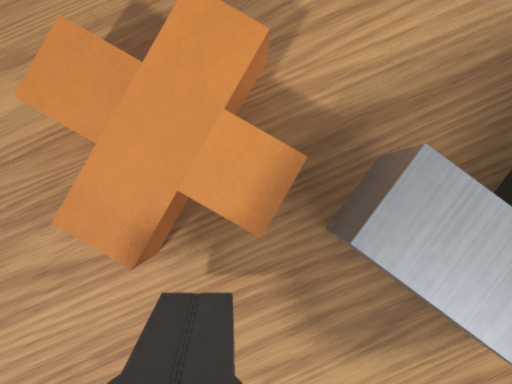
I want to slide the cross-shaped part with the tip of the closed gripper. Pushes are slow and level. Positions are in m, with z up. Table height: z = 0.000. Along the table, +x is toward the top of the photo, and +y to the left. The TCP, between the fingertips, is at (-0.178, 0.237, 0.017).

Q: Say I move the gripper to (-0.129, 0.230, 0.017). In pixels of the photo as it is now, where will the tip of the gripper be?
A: (224, 133)

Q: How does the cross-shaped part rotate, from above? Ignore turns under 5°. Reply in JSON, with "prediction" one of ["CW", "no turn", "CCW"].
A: {"prediction": "CCW"}
